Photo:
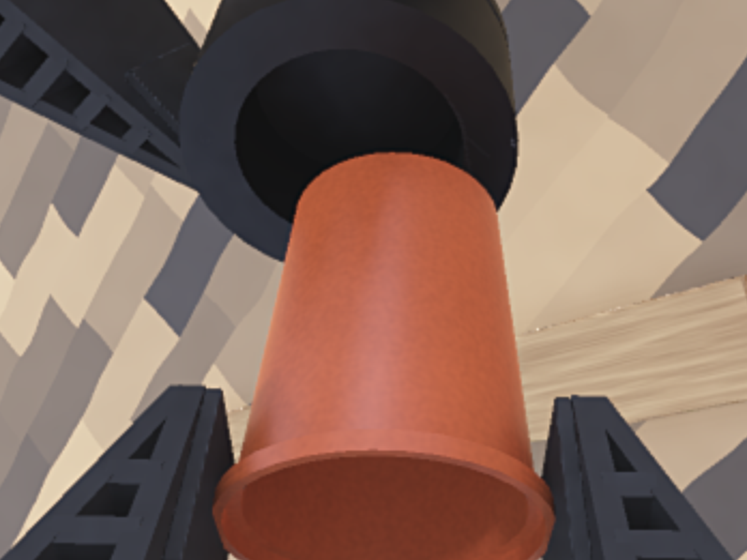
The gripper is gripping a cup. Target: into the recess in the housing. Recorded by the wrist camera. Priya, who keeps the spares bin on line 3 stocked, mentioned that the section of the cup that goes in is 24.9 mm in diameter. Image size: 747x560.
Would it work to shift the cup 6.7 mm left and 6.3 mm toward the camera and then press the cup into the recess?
Not yet. Swing the cup's rear end 9° toward the camera, pivoting on its tip. Then make that move, and slide it straight in.
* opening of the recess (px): (349, 152)
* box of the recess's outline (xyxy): [234, 50, 463, 239]
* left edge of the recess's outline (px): (234, 140)
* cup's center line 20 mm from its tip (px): (391, 361)
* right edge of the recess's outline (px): (462, 163)
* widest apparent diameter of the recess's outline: 230 px
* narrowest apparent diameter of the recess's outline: 189 px
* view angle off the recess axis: 35°
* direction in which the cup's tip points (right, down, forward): [0.00, -0.76, 0.65]
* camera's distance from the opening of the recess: 11.8 cm
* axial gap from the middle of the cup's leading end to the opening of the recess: 5.7 mm
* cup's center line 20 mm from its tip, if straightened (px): (390, 342)
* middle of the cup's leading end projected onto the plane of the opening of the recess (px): (399, 198)
